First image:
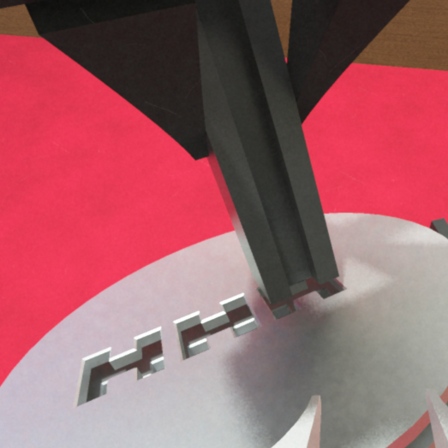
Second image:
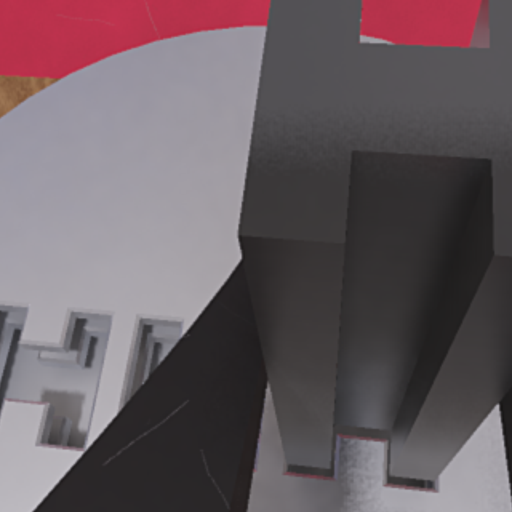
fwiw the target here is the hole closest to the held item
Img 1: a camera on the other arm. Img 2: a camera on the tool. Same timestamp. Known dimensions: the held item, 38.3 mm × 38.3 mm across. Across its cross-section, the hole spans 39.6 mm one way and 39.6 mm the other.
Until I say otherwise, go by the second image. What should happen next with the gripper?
It's lined up and straight, so guide it straight in.
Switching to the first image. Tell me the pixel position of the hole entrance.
(298, 288)
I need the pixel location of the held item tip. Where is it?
(294, 276)
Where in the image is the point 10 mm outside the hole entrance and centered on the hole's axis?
(294, 273)
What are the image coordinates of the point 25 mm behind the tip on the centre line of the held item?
(280, 235)
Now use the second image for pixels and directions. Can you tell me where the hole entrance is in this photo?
(364, 406)
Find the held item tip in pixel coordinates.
(363, 398)
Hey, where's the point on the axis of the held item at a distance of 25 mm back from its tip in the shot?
(368, 373)
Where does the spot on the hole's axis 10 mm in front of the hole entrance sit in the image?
(365, 397)
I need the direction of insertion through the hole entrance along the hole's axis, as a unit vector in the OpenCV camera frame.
[0.08, 0.47, 0.88]
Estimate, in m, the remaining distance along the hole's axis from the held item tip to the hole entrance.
0.008 m
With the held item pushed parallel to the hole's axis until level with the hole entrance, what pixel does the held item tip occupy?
(362, 405)
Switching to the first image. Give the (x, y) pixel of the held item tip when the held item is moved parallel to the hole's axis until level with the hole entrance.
(298, 288)
